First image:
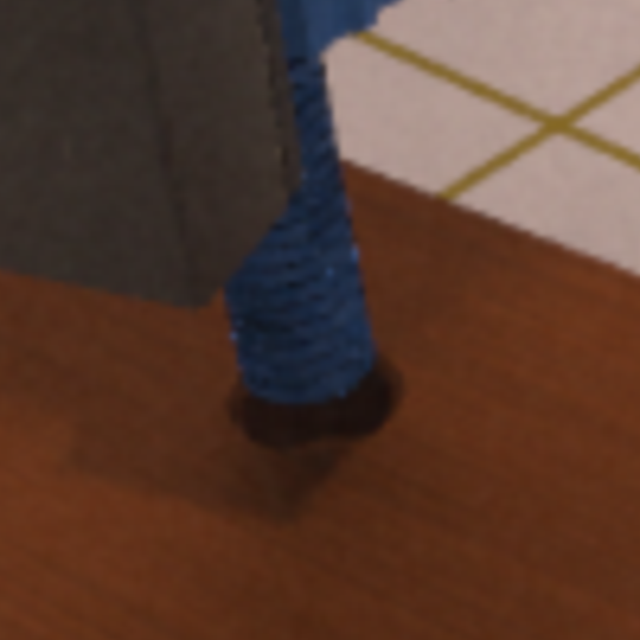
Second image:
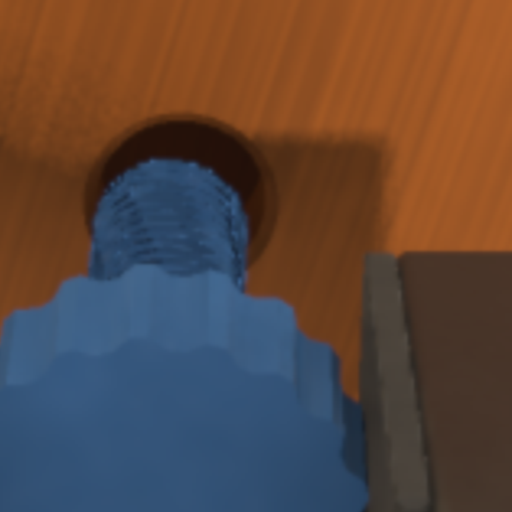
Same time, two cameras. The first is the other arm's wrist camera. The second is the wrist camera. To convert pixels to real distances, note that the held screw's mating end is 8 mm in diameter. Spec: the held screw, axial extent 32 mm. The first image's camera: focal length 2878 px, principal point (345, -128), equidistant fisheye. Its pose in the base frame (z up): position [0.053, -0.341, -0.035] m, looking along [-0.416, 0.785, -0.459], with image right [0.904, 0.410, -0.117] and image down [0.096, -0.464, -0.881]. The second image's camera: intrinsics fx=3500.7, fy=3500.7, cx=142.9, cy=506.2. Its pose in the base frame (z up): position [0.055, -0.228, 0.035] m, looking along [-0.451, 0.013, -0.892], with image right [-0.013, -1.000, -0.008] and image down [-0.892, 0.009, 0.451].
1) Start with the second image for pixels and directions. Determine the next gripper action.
Tilt the held screw's rear end 3° toward the viewer, pivoting on its leading end. Move the held screw 0.6 mm to the right and 0.6 mm toward the viewer. Then push it straight in.
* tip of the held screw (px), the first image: (308, 367)
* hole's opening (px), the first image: (316, 395)
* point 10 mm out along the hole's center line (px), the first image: (294, 253)
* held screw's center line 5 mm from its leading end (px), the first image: (294, 295)
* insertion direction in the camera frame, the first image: [0.12, 0.88, 0.46]
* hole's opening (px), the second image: (180, 204)
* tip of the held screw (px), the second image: (169, 226)
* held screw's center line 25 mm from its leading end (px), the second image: (157, 457)
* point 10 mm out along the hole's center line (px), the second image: (181, 280)
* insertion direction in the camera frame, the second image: [0.01, -0.45, 0.89]
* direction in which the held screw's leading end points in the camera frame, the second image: [0.03, -0.49, 0.87]
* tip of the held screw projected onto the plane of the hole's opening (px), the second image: (169, 215)
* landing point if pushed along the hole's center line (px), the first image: (311, 387)
